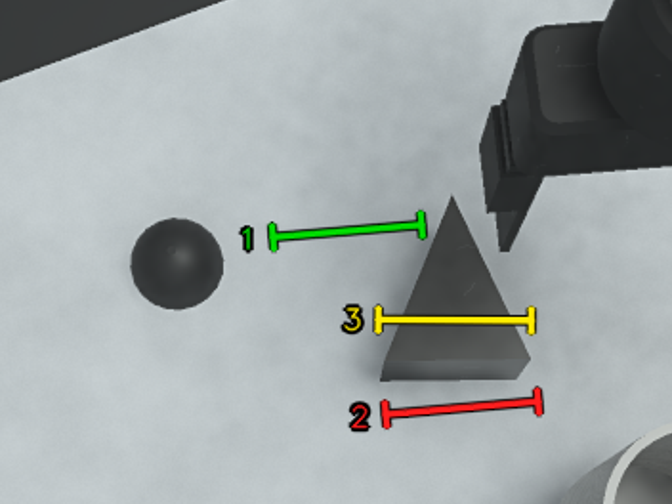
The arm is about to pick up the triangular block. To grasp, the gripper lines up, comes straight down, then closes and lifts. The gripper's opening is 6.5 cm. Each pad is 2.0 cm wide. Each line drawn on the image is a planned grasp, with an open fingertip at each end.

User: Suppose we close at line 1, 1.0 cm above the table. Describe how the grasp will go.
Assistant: The fingers miss it, and close on air.
